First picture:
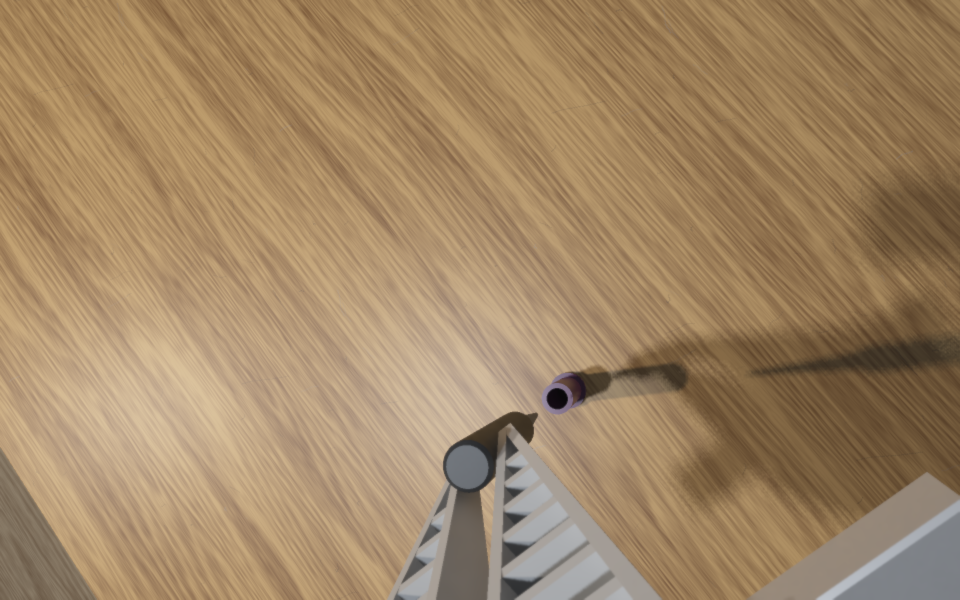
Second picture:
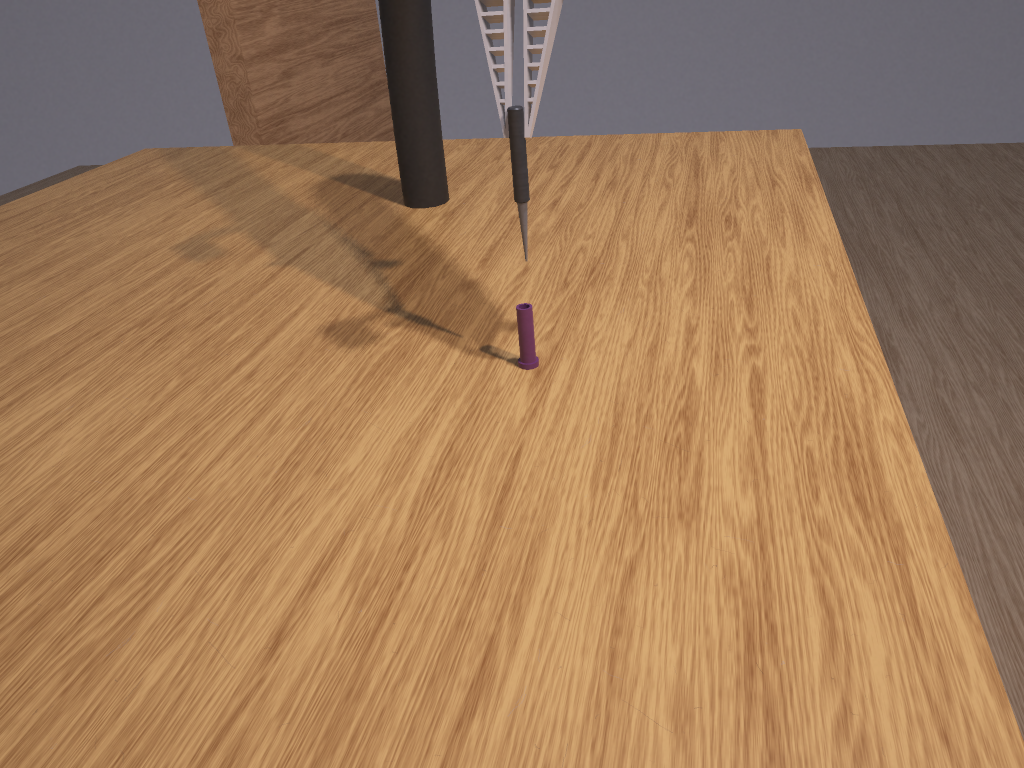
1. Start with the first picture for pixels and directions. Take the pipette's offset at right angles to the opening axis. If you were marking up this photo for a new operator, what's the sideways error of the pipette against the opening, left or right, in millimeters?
Left, 4 mm

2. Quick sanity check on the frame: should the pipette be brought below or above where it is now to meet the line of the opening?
Above

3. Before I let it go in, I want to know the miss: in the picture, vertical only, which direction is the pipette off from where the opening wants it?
Down
